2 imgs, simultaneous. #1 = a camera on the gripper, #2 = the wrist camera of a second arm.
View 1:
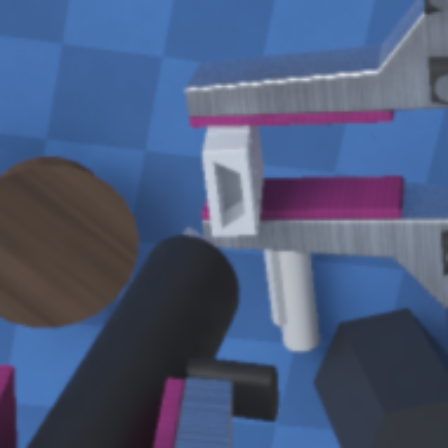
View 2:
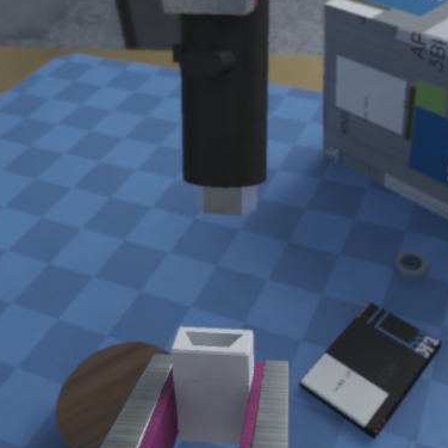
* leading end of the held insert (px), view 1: [203, 262]
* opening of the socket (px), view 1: [230, 194]
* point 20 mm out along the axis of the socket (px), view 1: [221, 257]
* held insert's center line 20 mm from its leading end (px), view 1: [159, 344]
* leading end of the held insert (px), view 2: [224, 211]
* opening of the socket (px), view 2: [212, 339]
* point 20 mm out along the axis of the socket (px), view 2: [207, 251]
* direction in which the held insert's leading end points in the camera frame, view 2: [-0.02, 0.97, 0.22]
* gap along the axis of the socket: 27.5 mm
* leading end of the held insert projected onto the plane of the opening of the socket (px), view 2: [230, 335]
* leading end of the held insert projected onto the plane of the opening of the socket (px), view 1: [218, 176]

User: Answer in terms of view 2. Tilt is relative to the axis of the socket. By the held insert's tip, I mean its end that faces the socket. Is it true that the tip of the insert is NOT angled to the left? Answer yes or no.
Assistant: no

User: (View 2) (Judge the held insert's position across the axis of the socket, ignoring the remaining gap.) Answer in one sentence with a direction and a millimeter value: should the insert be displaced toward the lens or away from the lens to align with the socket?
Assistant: It should be displaced 0.7 mm toward the lens.

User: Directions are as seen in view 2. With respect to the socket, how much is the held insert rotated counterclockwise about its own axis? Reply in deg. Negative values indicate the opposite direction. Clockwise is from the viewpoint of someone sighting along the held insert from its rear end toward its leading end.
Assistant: -3

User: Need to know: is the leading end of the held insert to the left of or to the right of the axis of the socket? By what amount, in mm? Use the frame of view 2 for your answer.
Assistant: 3.6 mm right

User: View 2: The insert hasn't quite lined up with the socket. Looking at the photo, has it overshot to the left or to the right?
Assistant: It has overshot to the right.

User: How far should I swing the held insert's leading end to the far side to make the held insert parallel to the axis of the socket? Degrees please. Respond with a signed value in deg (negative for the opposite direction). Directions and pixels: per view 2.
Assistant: 10
